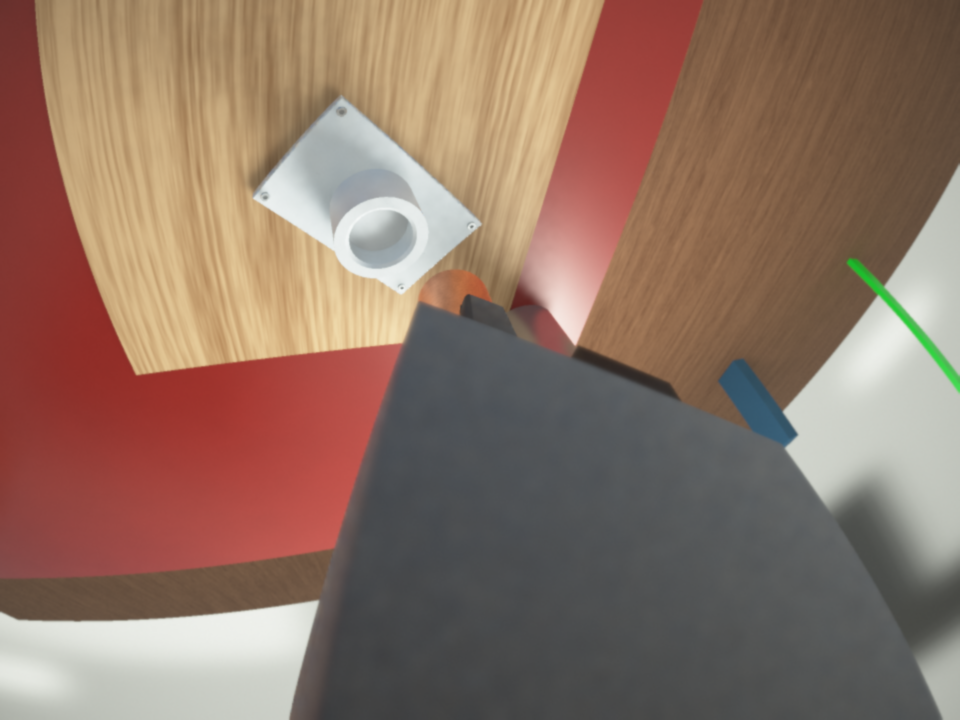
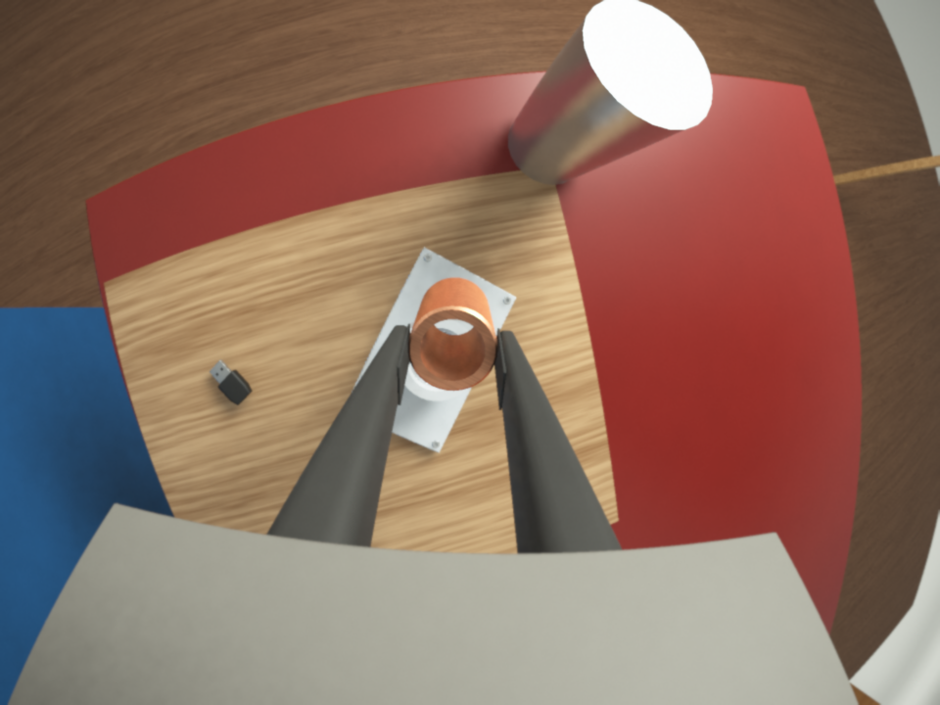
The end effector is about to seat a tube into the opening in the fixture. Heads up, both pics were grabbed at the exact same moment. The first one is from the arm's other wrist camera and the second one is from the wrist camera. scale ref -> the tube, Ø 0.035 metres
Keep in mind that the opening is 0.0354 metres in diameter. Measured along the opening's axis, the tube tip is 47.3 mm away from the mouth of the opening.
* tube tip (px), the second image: (454, 311)
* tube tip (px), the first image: (453, 302)
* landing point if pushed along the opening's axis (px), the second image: (439, 312)
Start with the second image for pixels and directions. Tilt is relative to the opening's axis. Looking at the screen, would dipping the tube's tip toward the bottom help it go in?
Yes
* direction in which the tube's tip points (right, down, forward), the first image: [-0.15, -0.55, 0.82]
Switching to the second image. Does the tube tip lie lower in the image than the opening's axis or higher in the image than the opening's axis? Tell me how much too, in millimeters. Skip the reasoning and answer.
29.2 mm higher
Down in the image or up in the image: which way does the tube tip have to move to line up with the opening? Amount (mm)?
29.2 mm down
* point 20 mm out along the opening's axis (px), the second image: (443, 363)
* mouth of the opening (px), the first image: (381, 239)
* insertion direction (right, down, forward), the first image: [-0.32, -0.74, 0.59]
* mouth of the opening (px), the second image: (438, 359)
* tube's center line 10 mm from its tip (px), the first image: (455, 311)
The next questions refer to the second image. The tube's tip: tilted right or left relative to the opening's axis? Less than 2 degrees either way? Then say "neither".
right
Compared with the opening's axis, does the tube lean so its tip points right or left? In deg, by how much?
11 degrees right
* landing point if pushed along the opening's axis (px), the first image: (430, 249)
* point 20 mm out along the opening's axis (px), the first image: (387, 260)
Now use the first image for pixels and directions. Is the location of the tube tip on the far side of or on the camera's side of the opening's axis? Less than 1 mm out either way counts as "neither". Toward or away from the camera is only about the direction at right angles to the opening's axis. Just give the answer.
far side
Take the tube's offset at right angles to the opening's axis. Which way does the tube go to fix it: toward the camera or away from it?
Toward the camera, 17.9 mm.
